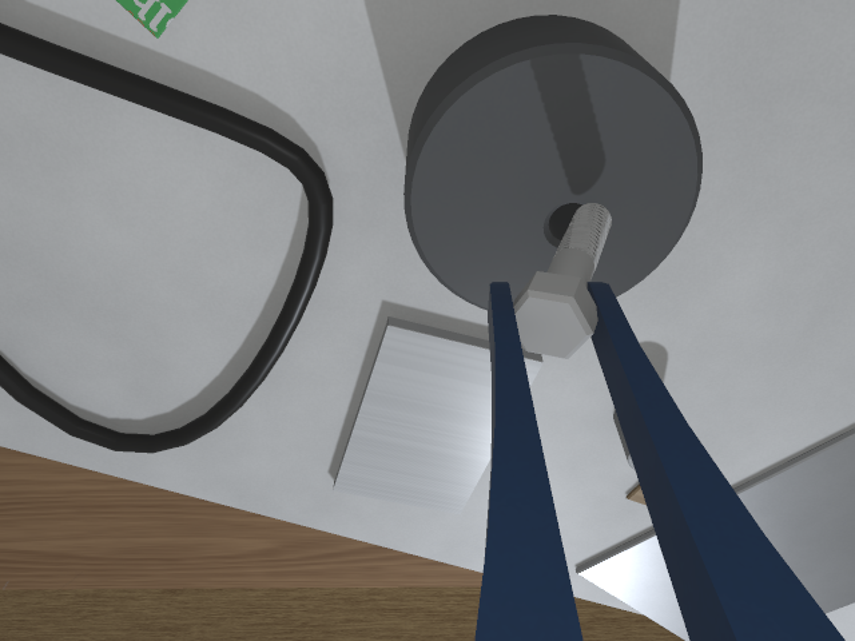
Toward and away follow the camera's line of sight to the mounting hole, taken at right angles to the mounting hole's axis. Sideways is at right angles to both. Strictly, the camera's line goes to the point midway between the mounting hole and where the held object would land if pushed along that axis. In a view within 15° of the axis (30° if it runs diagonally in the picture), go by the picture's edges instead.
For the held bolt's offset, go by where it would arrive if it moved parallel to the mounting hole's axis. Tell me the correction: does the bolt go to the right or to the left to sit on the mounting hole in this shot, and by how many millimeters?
To the left, 4.5 millimeters
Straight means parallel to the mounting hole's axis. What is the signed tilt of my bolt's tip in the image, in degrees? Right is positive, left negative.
20°
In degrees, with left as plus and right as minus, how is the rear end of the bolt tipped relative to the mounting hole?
+20°
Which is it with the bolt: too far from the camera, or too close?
Too close to the camera, 2.1 mm.
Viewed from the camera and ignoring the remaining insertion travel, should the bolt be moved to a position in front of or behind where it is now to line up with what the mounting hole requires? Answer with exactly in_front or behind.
behind
